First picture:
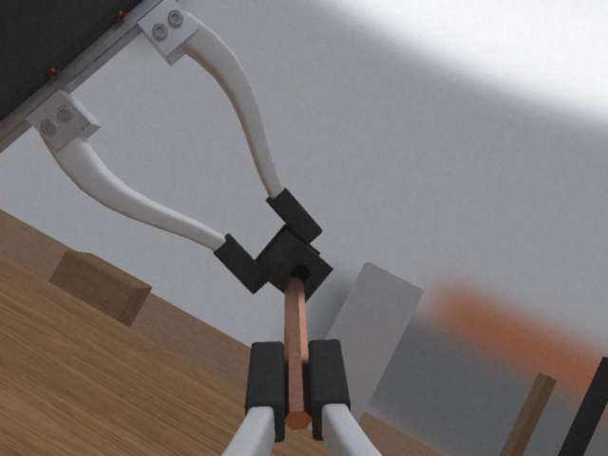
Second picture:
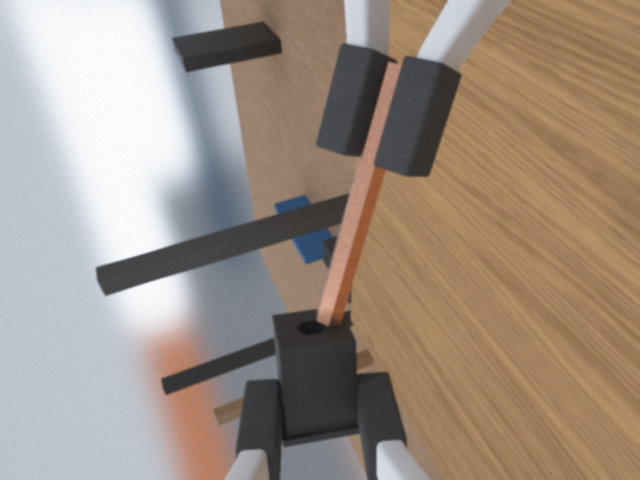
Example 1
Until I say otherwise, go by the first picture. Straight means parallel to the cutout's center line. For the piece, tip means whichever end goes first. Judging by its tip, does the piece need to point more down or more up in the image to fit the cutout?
down
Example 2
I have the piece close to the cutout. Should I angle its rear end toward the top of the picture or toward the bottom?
Top
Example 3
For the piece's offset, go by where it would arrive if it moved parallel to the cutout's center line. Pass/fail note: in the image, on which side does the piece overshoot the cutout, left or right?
Left
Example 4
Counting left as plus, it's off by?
3.2 mm
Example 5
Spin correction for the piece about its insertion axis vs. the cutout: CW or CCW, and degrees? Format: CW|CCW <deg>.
CW 20
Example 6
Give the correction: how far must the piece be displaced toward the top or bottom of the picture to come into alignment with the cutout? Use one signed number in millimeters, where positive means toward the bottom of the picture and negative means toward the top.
-3.8 mm
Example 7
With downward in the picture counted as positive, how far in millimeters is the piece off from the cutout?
+3.8 mm
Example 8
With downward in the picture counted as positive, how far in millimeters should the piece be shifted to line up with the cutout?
-3.8 mm
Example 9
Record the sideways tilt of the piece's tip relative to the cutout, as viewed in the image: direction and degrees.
Right, 10°
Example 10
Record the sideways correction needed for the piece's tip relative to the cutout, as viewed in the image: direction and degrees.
Left, 10°
